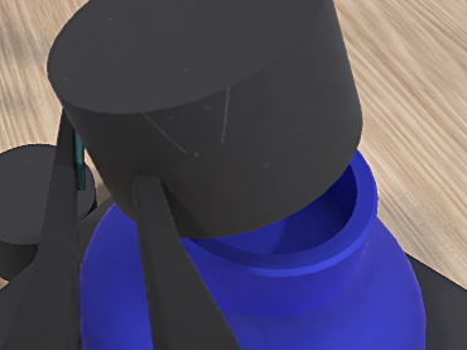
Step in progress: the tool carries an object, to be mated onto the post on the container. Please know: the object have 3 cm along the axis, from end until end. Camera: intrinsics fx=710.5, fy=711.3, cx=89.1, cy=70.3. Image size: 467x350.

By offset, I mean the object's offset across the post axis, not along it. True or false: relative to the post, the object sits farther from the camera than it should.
False

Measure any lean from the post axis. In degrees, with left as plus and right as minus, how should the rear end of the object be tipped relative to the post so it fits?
-21°

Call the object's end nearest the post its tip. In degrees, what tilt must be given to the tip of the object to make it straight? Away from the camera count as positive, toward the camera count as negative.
+3°

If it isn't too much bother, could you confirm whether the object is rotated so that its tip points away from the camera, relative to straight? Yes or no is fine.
No

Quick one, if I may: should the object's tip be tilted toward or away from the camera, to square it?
Away

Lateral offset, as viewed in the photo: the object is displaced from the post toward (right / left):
Left

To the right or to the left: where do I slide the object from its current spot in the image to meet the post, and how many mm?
To the right, 8.0 mm
